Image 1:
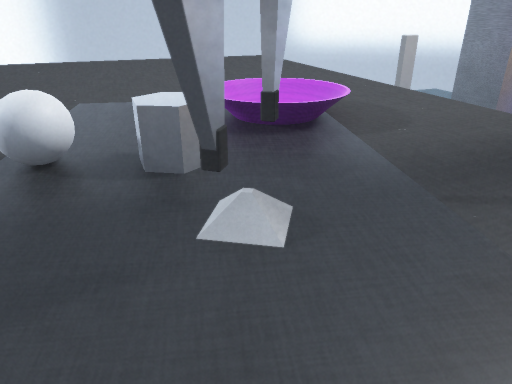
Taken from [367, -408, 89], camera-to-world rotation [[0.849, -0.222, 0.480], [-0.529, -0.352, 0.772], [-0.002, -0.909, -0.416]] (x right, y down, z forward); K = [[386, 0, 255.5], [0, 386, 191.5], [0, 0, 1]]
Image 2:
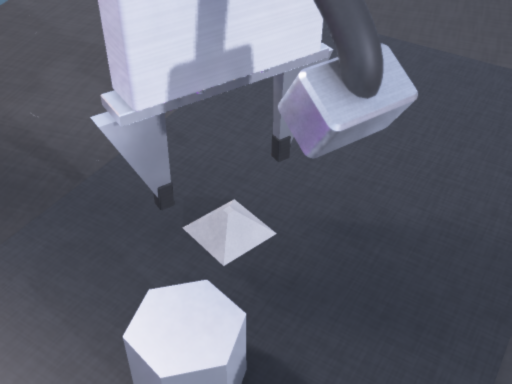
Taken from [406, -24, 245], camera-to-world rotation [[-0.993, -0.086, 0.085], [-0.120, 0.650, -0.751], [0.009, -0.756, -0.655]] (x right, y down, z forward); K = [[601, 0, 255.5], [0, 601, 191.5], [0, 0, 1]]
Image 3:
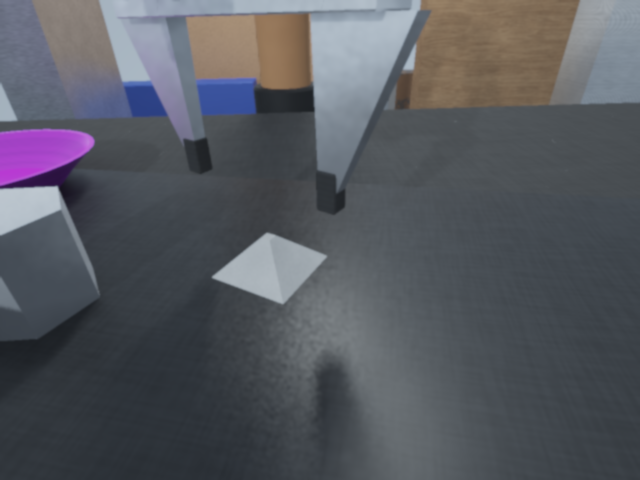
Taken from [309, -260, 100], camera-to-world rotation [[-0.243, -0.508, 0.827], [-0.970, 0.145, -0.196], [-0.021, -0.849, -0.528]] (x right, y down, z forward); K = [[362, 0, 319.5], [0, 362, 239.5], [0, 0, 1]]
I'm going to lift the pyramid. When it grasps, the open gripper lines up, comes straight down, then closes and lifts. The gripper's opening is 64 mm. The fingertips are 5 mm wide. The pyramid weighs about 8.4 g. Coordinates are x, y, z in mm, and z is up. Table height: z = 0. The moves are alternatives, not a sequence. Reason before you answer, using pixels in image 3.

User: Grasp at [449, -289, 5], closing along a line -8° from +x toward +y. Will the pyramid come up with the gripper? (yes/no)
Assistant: Open fingertips: [306, 218] and [317, 294]
Their height above the table: 5 mm
Way in: clear.
The fingers overlap it by 2 mm from their tips.
They meet a corner or a slope.
That's too steep for friction to hold.
Answer: no

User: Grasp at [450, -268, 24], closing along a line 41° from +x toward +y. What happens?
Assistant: Open fingertips: [213, 203] and [322, 242]
Their height above the table: 24 mm
Way in: clear.
Between the pads: nothing. They close 8 mm short of it.
Answer: The fingers miss it, and close on air.
